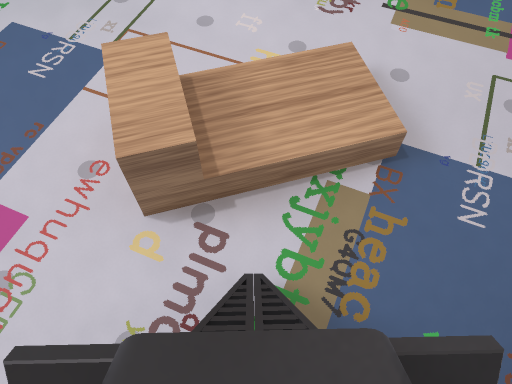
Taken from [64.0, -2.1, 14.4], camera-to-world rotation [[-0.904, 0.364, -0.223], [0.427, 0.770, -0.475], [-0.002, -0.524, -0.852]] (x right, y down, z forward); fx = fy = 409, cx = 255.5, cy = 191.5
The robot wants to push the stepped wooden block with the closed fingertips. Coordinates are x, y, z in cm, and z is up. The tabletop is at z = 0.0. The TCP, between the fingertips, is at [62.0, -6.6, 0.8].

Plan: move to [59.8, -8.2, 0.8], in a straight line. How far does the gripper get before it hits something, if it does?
All the way
